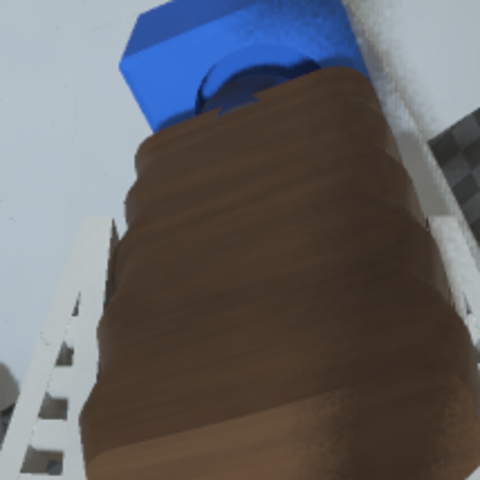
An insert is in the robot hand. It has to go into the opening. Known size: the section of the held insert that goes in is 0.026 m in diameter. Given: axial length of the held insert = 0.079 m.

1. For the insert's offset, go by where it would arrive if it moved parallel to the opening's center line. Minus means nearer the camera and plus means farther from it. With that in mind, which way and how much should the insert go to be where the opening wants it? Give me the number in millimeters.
-3.7 mm
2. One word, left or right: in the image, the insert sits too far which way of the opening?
left
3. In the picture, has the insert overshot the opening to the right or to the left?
It has overshot to the left.
